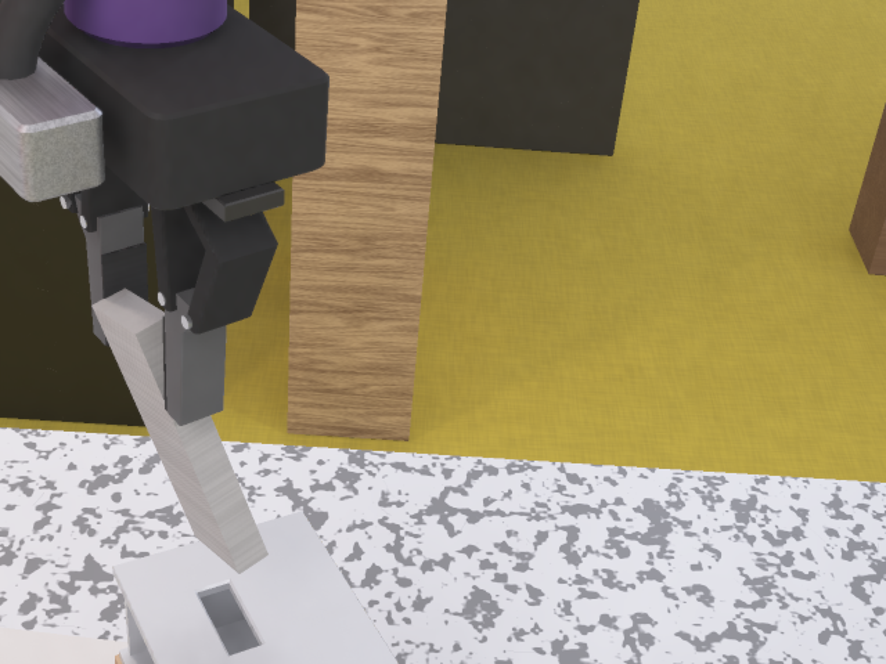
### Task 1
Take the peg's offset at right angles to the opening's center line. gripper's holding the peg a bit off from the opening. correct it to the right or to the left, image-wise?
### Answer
to the left

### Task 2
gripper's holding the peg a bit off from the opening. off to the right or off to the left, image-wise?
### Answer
to the right

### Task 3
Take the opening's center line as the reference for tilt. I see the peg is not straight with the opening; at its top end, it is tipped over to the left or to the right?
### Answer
It is tipped to the left.

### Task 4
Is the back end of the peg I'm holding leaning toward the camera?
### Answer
No.

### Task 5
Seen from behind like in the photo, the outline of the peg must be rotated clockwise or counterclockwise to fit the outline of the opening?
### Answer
clockwise
